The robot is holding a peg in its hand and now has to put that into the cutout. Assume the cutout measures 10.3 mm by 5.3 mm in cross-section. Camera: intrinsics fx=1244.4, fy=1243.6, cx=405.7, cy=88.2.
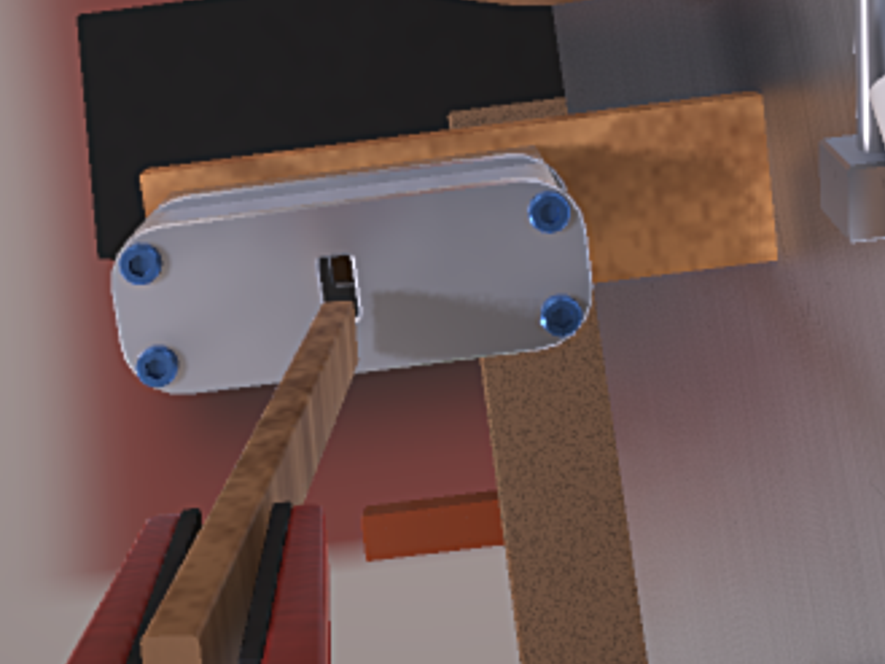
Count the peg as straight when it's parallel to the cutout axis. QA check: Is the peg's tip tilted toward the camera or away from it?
The tip is tilted 2° toward the camera.

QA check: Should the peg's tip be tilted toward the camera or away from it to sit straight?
The tip should be tilted 2° away from the camera.

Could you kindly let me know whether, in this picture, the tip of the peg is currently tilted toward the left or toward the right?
The tip is tilted toward the right.

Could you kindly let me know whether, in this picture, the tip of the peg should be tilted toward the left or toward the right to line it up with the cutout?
The tip should be tilted toward the left.

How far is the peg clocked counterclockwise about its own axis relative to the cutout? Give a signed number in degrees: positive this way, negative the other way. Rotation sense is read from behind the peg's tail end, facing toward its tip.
-3

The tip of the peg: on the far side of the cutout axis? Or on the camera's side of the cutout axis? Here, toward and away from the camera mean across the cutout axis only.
far side

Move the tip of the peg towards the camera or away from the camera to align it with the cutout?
towards
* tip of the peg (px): (340, 333)
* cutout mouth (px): (338, 289)
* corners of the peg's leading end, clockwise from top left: (321, 302), (353, 300), (359, 364), (326, 365)
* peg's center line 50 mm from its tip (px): (269, 486)
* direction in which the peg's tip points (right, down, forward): [0.10, -0.14, 0.98]
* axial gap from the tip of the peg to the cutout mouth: 8.0 mm
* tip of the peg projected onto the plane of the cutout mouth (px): (342, 316)
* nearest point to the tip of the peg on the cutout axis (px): (335, 304)
